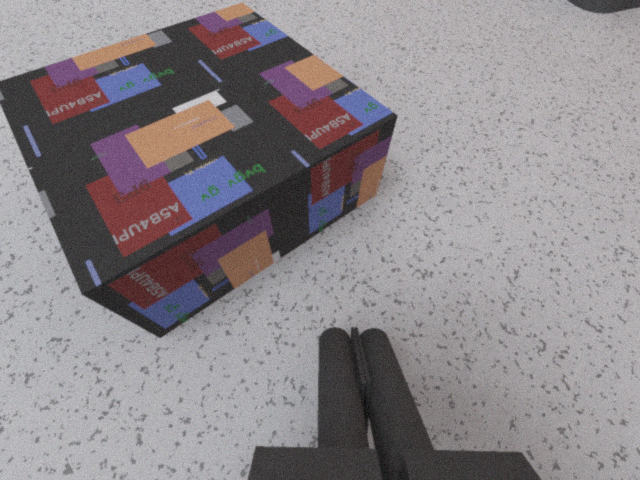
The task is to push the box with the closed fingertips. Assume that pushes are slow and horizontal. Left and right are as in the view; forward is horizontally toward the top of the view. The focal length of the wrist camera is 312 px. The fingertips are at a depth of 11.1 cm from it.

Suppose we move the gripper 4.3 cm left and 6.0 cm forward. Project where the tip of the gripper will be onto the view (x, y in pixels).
(250, 209)

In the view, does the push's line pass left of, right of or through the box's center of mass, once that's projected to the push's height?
Through it

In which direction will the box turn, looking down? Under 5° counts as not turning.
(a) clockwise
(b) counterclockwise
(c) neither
c

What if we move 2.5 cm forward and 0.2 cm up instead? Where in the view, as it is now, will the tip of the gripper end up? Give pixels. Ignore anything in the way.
(350, 281)
